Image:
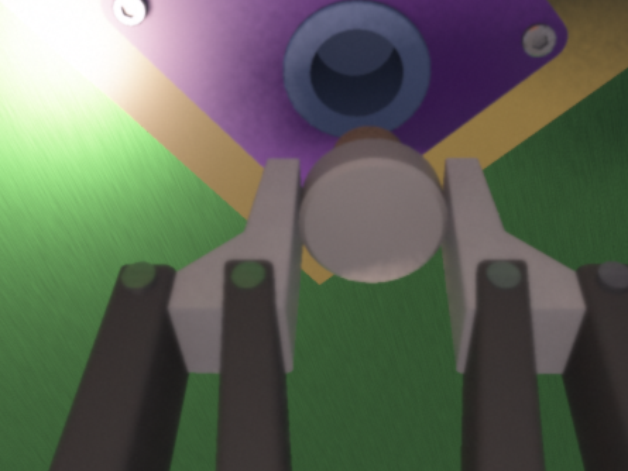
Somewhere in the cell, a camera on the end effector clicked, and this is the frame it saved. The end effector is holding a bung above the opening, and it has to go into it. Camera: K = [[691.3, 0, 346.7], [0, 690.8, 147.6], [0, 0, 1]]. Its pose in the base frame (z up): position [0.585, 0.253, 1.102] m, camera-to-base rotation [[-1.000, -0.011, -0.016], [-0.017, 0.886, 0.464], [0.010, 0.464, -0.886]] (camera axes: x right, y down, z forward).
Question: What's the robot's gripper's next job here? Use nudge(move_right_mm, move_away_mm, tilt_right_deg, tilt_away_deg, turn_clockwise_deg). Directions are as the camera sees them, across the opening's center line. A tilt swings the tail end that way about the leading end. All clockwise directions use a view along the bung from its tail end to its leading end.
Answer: nudge(-1.1, -15.2, 0, 0, 0)

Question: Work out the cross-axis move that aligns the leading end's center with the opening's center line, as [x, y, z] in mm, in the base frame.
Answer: [2.5, -15.0, 0.0]

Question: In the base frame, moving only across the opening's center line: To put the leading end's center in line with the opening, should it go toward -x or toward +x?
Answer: +x

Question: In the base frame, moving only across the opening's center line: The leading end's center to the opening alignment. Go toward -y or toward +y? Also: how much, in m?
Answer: 0.0150 m -y

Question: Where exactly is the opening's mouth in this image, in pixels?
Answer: (356, 74)

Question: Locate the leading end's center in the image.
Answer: (368, 159)

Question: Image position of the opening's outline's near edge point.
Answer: (353, 29)

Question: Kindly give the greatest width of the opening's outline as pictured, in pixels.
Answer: 94

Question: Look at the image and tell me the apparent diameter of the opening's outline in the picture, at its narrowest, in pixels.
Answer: 87

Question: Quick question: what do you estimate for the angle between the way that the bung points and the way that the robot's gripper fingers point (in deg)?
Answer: 14

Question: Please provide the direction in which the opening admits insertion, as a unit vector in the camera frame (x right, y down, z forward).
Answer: [-0.01, -0.46, 0.89]

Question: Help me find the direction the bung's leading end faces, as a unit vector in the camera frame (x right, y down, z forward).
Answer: [-0.01, -0.46, 0.89]

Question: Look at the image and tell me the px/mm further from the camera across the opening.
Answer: 4.9

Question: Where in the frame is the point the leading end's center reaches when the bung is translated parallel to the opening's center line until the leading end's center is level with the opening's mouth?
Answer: (367, 143)

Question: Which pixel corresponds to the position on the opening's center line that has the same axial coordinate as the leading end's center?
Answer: (357, 87)
